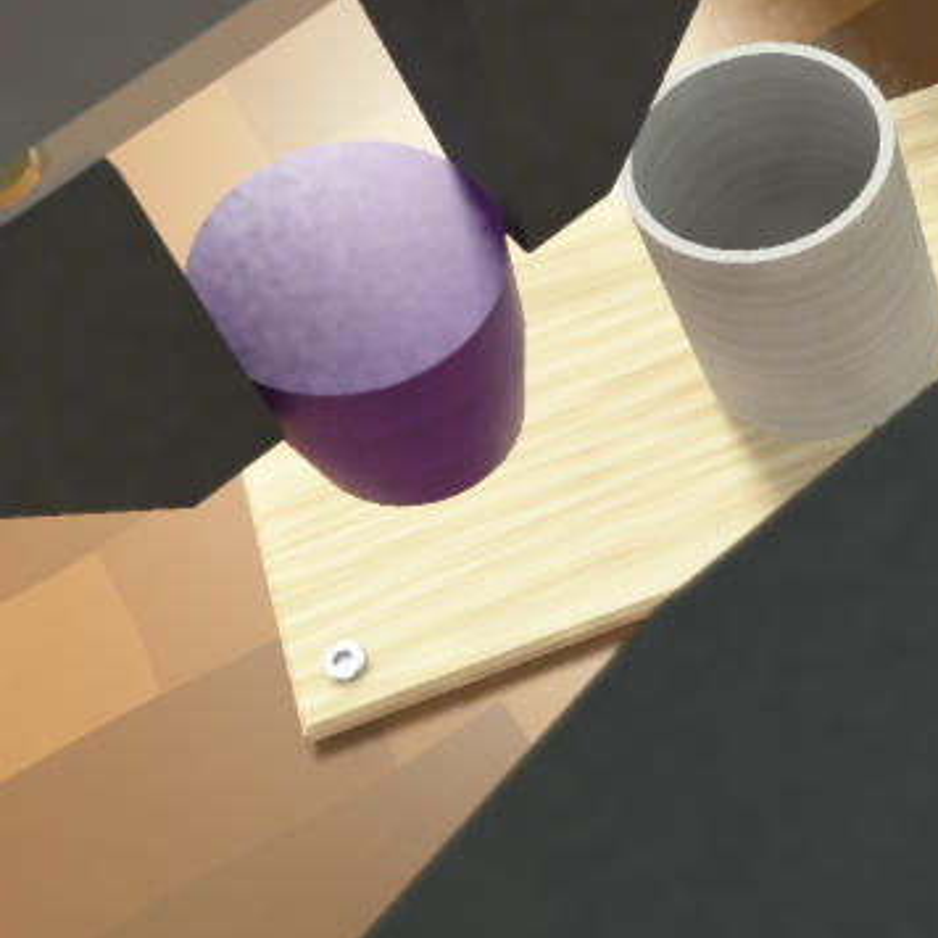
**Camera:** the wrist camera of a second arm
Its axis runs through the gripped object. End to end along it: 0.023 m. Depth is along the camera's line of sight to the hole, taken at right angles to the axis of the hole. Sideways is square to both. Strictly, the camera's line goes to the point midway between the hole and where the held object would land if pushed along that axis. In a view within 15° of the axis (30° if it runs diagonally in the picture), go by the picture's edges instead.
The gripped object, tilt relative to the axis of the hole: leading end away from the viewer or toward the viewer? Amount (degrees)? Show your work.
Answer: Leading end at (416, 413)
20 mm back along its center line: (358, 285)
If it were straight, that would be at (326, 281)
The difference has a component of 15.2 px toward the viewer
At about 9.99 px/mm, that's 15.2 / 9.99 = 1.5 mm
Its rear end leans asin(1.5 / 20) = 4° that way, so its leading end points away from the viewer
Answer: 4° away
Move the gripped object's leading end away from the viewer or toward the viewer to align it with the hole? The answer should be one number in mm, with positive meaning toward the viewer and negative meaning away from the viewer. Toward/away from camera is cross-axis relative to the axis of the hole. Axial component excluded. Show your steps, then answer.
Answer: Leading end at (416, 413), hole at (756, 149)
Gap along the axis ≈ 1.3 mm
Pushed straight in, it lands at (421, 421)
Its miss has a component of 114.5 px toward the viewer
Scale that way ≈ 8.97 px/mm
Offset = 114.5 / 8.97 = 12.8 mm
Answer: -12.8
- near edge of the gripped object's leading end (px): (452, 497)
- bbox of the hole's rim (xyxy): [631, 53, 880, 250]
